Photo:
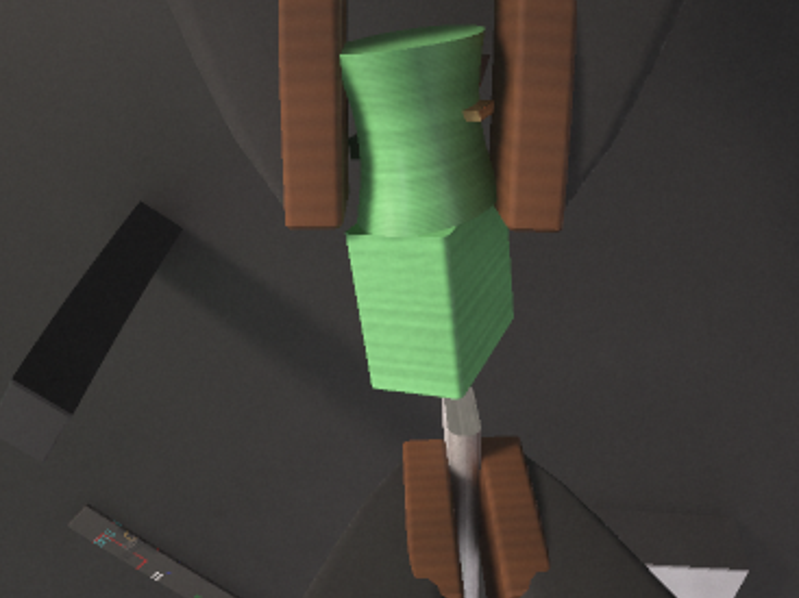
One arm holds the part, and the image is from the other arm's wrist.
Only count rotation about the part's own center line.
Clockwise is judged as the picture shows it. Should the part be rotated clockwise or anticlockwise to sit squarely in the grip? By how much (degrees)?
25 deg anticlockwise
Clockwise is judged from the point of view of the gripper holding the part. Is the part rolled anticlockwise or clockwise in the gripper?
Clockwise
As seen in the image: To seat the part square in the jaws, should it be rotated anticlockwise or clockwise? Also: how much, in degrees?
25 deg anticlockwise
